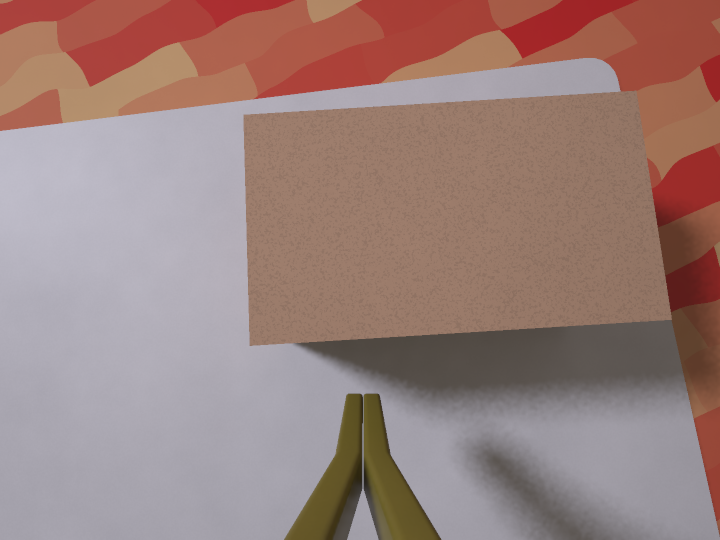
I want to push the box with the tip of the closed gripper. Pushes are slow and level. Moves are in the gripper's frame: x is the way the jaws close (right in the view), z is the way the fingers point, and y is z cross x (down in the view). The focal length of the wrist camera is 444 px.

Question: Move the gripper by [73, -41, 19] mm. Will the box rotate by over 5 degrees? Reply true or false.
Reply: true

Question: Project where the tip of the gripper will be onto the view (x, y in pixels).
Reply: [571, 280]

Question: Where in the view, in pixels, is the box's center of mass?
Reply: [433, 236]

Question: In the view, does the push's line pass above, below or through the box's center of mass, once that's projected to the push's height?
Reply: Below it

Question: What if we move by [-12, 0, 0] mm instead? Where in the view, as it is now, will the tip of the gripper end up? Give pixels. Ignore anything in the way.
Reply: [326, 411]

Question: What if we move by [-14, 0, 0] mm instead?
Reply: [320, 411]

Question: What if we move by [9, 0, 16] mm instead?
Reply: [388, 385]
